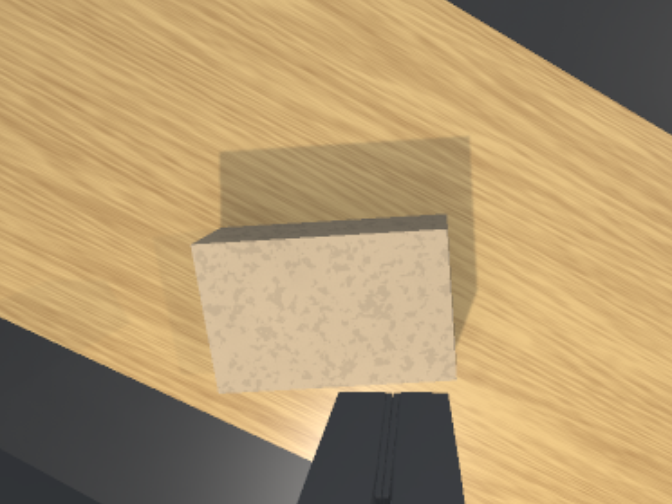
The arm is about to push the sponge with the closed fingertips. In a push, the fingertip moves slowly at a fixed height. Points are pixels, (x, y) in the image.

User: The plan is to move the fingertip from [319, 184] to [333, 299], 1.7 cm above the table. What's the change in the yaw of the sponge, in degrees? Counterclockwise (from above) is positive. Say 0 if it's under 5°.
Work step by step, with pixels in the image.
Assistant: In the image, it goes mostly down.
The center of mass is at [335, 301].
The push's line passes through the center of mass.
Pushing down, through the center of mass, slides it with almost no turn.
Answer: 0
